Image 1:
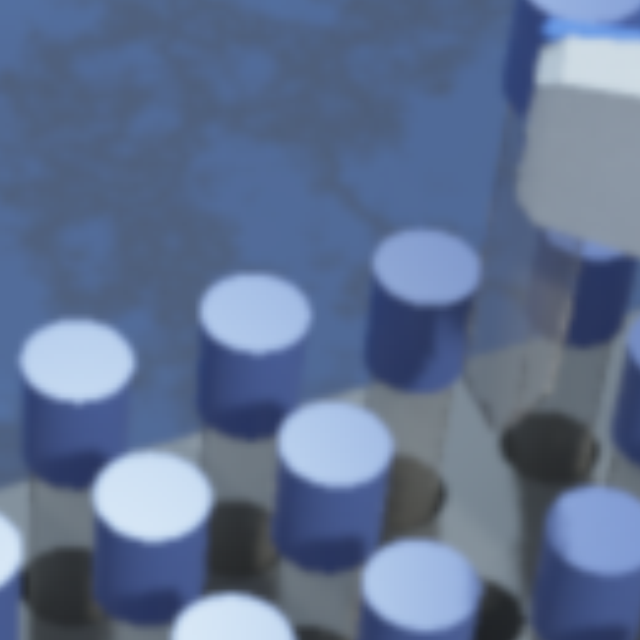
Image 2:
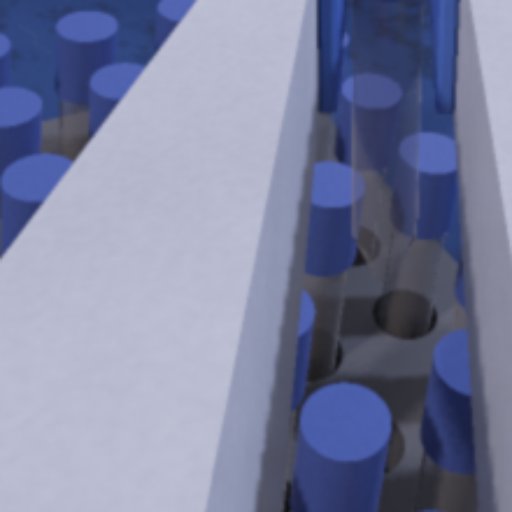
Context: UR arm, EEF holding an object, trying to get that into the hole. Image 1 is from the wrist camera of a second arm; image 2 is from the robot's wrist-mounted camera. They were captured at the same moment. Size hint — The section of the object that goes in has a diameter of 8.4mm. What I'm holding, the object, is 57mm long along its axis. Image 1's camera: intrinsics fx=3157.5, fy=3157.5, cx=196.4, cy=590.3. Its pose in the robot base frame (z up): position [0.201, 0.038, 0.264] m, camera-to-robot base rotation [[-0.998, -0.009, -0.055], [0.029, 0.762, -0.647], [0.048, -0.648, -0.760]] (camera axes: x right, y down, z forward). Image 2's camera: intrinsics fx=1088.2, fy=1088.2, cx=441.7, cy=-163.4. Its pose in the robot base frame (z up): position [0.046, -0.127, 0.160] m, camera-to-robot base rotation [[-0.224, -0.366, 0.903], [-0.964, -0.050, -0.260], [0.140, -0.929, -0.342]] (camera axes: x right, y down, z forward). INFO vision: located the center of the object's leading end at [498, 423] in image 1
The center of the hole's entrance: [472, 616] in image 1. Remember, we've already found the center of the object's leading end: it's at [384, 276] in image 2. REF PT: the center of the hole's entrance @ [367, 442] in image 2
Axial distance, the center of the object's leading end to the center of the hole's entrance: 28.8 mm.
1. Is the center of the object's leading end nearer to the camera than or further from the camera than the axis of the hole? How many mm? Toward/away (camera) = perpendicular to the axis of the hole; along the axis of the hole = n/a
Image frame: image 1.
1.3 mm nearer
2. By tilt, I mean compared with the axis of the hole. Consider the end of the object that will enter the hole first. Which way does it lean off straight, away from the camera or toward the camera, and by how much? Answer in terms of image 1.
Away from the camera, 6°
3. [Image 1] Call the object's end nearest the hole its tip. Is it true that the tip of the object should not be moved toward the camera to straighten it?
No
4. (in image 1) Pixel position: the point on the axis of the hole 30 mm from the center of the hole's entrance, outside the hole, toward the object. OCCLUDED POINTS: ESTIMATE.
[509, 406]
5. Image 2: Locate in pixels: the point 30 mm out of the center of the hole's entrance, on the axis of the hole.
[394, 274]
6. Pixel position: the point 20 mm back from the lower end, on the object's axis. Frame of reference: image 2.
[386, 151]
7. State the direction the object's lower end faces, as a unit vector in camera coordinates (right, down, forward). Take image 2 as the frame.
[-0.03, 0.93, 0.36]
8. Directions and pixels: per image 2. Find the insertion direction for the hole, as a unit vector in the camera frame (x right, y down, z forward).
[-0.14, 0.93, 0.34]
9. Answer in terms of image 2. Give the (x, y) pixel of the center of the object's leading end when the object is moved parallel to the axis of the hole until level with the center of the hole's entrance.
[359, 437]
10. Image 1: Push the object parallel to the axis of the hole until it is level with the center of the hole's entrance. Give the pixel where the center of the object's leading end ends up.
[463, 624]
